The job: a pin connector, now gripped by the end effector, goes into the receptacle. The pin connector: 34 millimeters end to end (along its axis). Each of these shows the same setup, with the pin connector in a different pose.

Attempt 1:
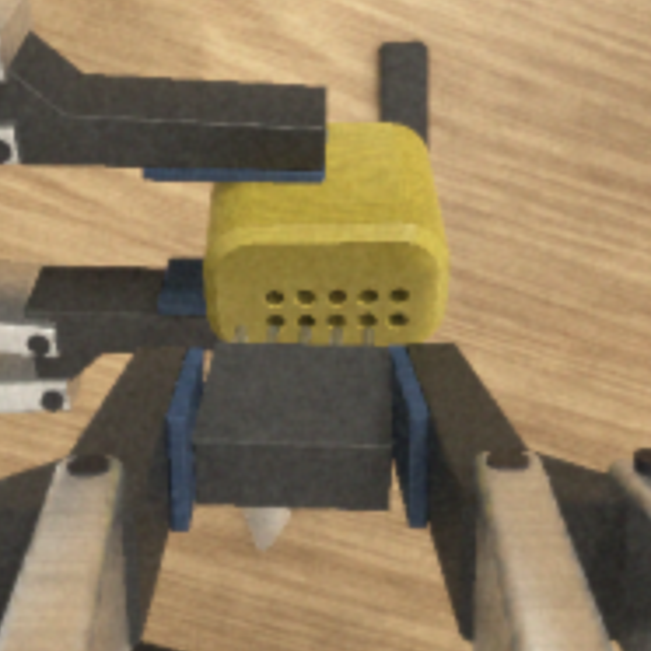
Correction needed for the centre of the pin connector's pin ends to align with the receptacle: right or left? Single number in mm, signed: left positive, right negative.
-5
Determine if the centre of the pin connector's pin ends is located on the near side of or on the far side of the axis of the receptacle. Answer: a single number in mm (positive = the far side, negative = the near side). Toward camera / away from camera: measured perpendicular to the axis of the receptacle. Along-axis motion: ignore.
1
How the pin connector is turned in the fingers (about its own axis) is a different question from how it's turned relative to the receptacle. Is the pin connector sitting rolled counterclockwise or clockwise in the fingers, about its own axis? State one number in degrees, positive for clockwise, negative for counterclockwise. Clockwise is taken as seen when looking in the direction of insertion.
0.3
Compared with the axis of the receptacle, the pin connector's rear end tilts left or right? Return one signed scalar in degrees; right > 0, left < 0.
-3.4
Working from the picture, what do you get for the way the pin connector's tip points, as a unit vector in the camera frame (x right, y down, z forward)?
[0.07, -0.48, 0.88]
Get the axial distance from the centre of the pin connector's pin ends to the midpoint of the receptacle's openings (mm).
7 mm

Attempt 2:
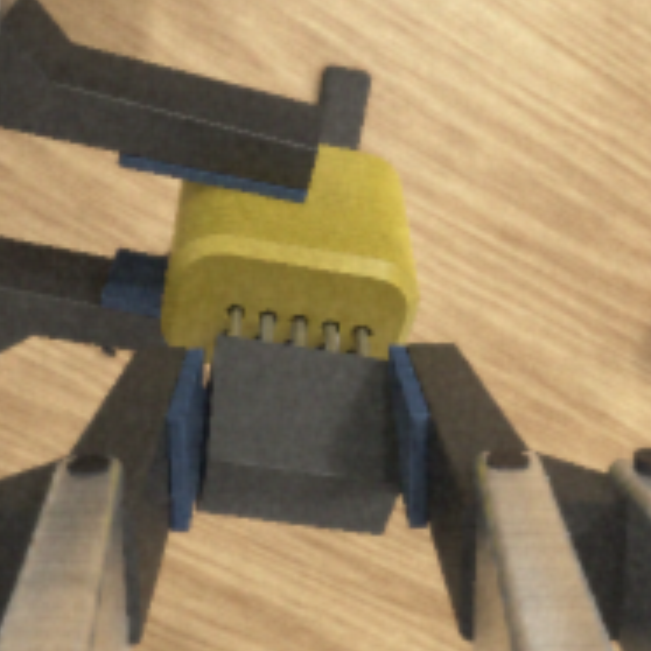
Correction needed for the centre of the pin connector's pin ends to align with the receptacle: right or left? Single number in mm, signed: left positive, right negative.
0
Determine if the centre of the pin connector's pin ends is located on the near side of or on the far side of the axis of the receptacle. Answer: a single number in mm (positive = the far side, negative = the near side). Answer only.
0
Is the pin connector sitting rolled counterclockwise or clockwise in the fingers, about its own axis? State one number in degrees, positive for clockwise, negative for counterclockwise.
12.5
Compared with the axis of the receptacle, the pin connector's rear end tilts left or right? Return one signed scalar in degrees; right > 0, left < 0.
0.0
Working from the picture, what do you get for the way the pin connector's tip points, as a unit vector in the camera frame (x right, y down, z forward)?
[0.00, -0.62, 0.79]
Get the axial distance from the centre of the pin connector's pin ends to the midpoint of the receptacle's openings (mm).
0 mm

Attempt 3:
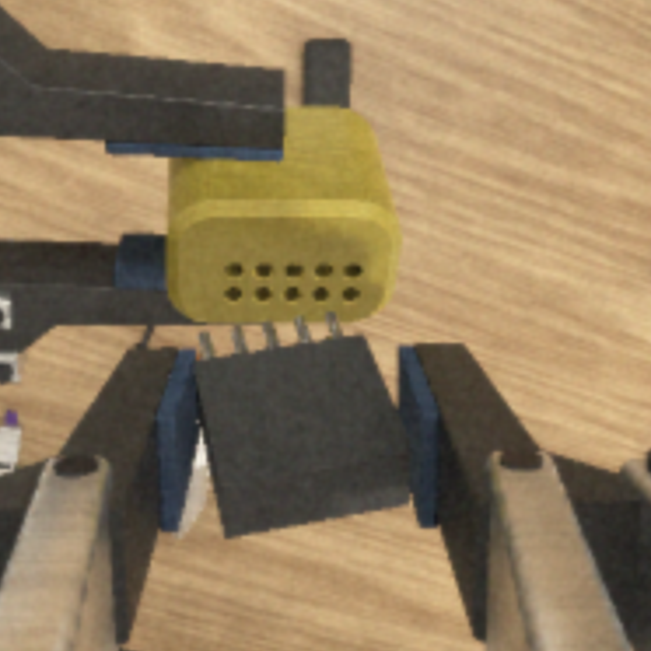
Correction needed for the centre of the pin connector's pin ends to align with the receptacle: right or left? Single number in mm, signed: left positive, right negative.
-5
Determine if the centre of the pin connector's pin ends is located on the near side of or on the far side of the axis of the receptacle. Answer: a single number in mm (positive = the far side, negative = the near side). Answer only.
-2
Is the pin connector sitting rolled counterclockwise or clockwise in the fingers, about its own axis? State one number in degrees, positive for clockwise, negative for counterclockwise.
0.0
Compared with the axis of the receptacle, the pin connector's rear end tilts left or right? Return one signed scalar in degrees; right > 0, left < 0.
8.4
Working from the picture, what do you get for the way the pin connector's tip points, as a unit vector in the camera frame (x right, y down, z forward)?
[-0.22, -0.60, 0.77]
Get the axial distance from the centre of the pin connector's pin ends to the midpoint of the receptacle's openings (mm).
15 mm

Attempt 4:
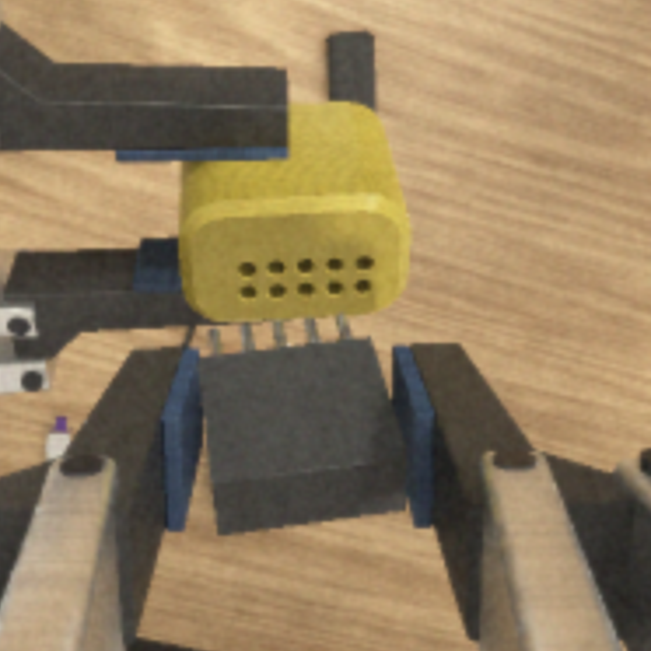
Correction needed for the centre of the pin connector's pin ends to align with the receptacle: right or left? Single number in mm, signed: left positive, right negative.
-6
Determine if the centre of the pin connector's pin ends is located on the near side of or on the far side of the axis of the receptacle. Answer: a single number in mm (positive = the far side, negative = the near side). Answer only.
-3
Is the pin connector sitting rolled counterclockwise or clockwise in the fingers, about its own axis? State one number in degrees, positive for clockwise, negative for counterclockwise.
-0.9
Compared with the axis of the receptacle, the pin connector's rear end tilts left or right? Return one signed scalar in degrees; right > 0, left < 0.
4.4
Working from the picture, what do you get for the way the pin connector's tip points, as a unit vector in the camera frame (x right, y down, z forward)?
[-0.14, -0.61, 0.78]
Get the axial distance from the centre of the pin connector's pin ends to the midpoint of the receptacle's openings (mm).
18 mm

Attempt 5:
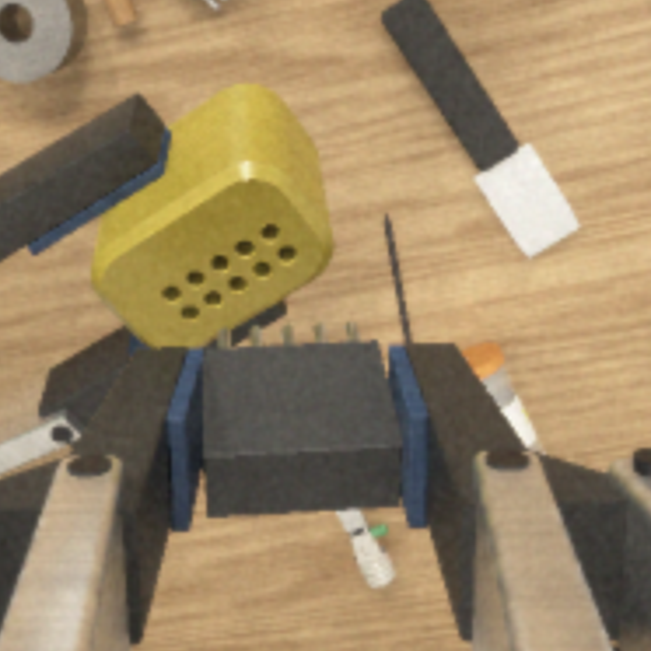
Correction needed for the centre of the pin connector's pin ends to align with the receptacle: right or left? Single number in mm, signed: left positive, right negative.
9
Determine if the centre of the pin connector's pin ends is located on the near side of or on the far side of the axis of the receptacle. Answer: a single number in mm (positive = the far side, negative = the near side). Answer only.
5
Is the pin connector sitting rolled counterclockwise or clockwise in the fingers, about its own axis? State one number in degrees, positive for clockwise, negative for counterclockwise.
-0.3
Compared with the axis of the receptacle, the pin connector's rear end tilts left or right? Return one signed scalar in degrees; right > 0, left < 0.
0.5
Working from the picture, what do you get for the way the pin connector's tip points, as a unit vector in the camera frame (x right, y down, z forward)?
[-0.06, -0.51, 0.86]
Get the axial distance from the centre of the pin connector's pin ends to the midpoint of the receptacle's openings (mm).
14 mm

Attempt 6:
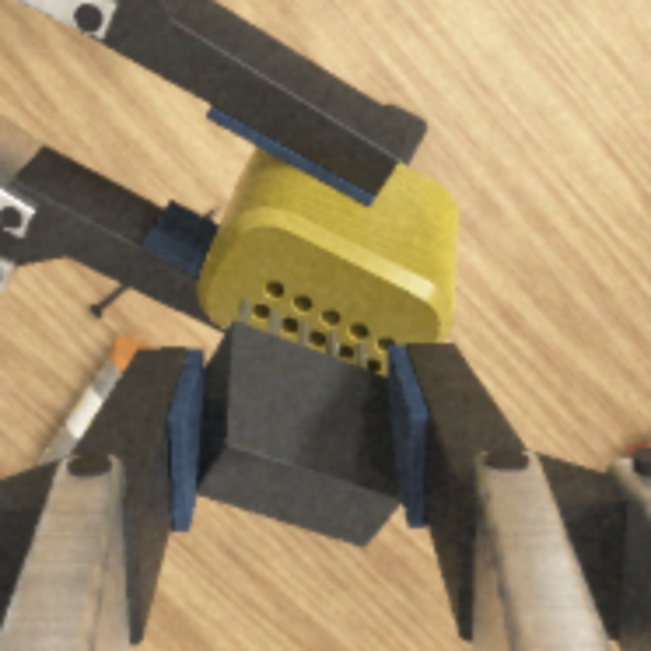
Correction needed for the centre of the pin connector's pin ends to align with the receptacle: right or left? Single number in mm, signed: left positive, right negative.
-4
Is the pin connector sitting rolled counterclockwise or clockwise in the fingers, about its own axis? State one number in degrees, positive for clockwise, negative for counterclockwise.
27.2
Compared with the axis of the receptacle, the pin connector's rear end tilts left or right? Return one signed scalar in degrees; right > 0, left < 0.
9.4
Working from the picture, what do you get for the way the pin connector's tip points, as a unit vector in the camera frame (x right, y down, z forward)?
[0.00, -0.62, 0.79]
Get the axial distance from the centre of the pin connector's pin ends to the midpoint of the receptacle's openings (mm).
3 mm

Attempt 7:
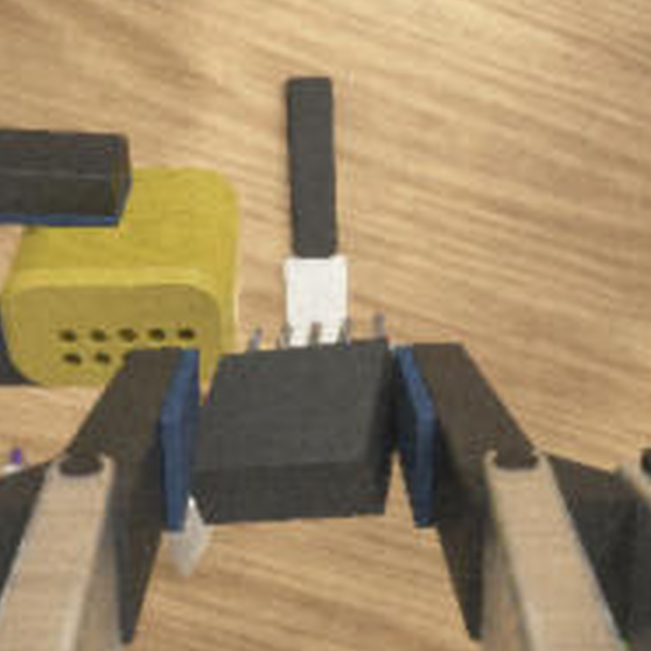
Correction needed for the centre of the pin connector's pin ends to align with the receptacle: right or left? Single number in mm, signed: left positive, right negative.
32
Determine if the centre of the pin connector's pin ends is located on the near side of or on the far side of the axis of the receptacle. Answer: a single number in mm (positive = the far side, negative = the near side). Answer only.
-13
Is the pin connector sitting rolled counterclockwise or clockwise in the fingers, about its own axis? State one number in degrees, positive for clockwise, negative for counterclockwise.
-15.9
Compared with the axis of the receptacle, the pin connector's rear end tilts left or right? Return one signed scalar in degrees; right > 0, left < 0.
-11.3
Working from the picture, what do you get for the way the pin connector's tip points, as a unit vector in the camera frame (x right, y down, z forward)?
[0.19, -0.59, 0.79]
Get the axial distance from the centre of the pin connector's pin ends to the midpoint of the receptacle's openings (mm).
10 mm

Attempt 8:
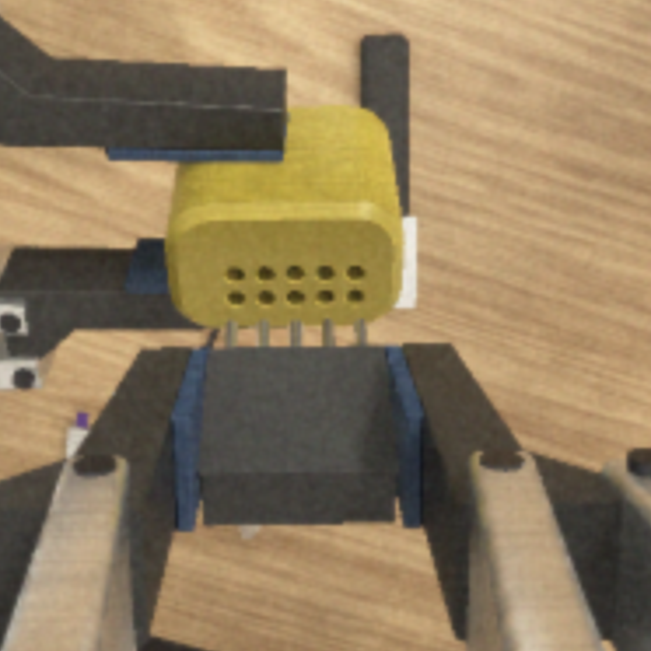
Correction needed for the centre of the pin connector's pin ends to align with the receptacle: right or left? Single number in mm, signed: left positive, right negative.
0
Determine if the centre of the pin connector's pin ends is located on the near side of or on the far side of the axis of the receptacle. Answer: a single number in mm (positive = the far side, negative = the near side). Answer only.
0
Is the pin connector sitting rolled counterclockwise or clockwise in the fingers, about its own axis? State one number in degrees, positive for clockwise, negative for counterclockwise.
0.0
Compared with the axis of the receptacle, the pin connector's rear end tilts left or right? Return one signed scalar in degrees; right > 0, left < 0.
0.0
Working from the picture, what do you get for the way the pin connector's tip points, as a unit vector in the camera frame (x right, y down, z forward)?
[0.00, -0.62, 0.79]
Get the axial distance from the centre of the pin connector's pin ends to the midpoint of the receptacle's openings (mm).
13 mm
